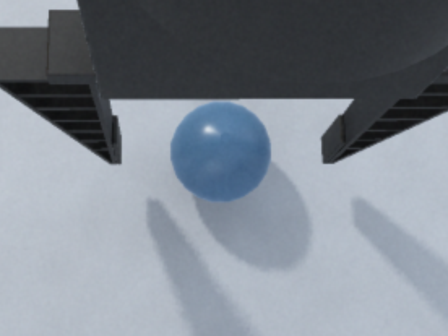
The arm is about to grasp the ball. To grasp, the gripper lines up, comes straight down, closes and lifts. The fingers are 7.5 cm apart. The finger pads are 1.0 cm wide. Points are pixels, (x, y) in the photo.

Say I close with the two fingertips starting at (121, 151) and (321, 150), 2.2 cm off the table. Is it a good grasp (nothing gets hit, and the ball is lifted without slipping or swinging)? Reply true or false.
true
